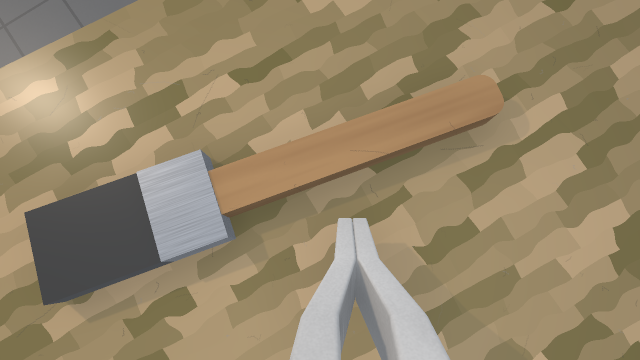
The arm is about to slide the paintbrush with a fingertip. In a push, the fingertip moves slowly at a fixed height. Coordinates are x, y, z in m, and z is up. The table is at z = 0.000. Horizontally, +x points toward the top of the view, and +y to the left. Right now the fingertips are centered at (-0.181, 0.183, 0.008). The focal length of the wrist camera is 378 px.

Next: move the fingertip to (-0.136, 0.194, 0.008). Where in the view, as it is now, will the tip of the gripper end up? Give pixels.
(322, 126)

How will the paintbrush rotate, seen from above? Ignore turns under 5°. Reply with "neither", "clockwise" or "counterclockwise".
counterclockwise

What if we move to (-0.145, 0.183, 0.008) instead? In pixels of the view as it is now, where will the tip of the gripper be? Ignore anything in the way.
(350, 148)

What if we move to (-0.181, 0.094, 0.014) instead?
(598, 238)

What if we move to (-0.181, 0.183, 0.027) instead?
(355, 236)
